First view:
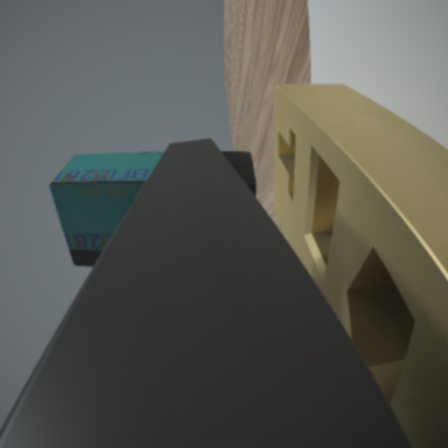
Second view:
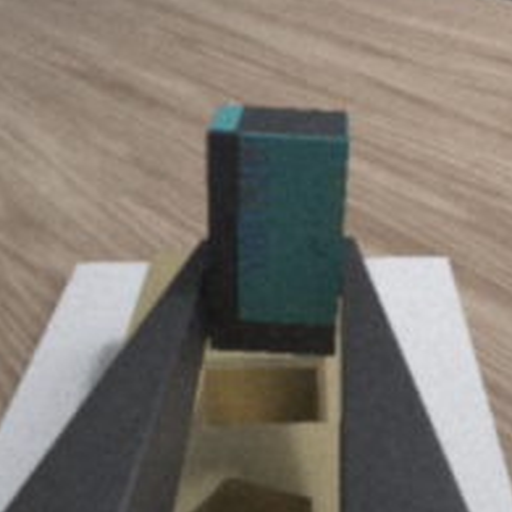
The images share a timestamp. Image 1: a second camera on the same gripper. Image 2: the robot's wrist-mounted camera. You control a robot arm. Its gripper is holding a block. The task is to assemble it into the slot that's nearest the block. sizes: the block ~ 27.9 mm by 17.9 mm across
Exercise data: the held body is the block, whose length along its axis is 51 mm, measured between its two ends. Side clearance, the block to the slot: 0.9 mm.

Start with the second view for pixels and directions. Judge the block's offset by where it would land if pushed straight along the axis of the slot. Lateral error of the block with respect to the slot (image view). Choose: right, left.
Right
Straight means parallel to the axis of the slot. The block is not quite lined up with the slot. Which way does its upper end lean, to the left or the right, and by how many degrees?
To the right, 4°
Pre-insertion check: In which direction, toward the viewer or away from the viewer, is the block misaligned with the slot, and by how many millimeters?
Toward the viewer, 5 mm
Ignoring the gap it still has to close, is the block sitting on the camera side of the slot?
Yes
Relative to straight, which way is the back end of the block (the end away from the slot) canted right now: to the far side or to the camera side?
Far side
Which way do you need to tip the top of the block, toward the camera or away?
toward
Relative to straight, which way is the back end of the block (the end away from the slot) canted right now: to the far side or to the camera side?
Far side
